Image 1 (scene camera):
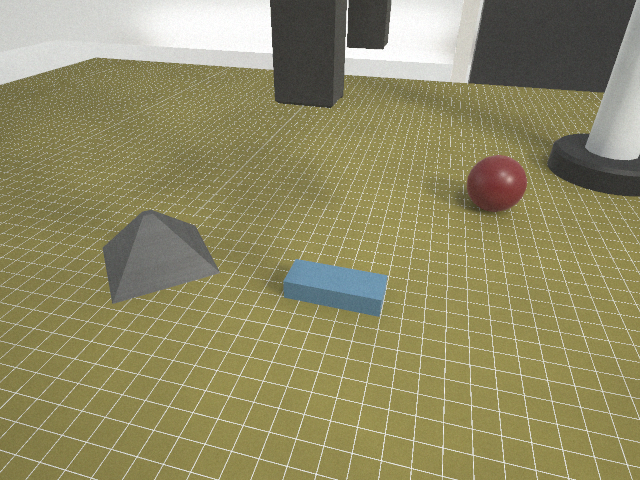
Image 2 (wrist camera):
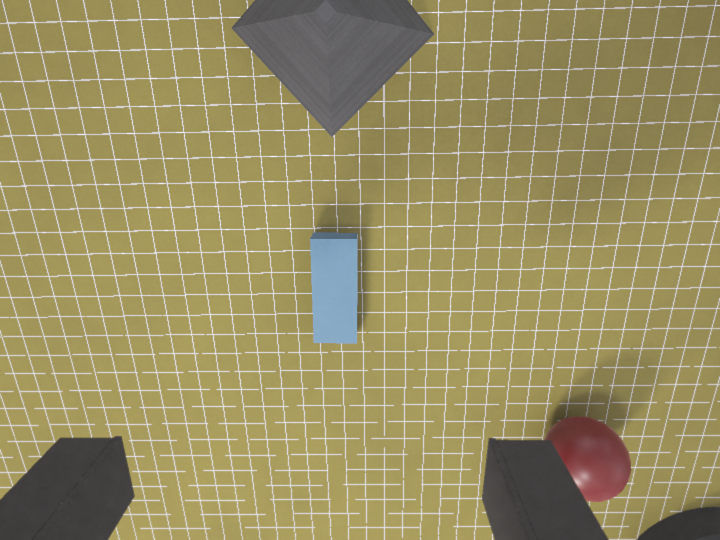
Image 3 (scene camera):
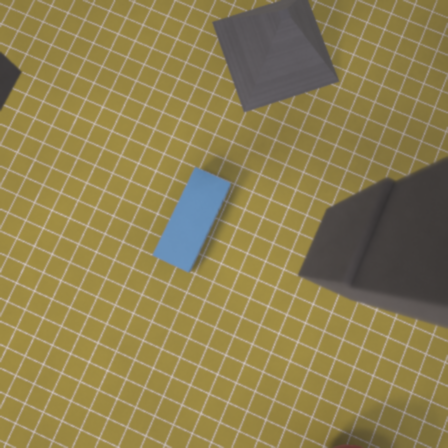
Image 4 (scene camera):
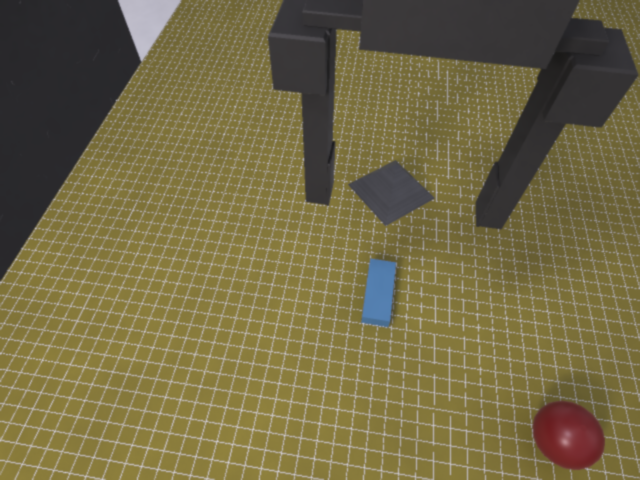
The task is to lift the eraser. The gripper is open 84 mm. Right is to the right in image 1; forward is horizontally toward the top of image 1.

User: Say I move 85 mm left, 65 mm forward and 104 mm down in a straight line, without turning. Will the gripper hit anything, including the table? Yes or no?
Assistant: Yes
